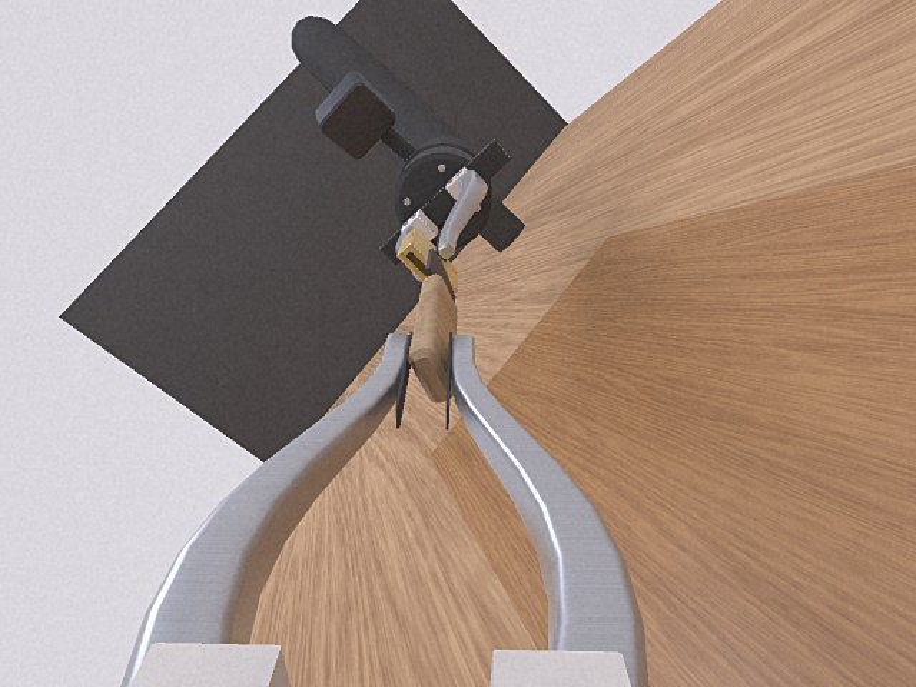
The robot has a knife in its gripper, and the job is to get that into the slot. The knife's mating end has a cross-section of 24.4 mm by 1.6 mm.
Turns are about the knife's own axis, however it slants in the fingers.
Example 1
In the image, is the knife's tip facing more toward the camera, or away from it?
away
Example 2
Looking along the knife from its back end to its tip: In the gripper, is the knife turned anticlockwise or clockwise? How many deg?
anticlockwise, 24°
